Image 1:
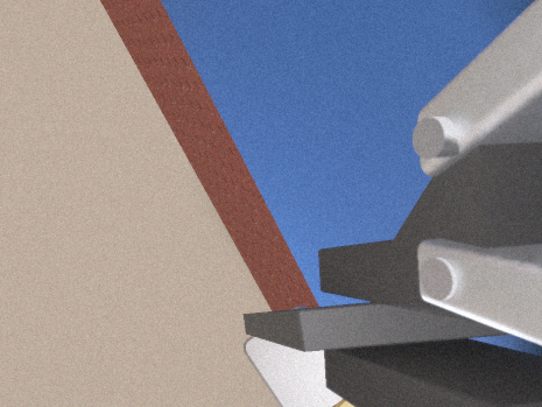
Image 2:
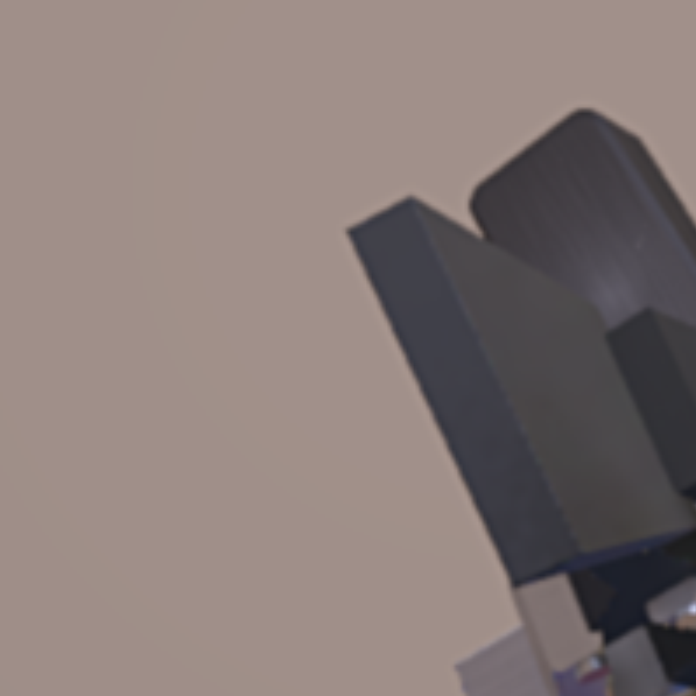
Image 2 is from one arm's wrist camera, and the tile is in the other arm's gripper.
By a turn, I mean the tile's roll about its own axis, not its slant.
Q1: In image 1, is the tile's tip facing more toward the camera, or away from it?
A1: Away
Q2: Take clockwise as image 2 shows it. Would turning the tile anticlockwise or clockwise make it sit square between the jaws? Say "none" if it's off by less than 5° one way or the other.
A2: none
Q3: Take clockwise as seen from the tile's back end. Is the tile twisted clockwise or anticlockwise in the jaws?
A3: Anticlockwise
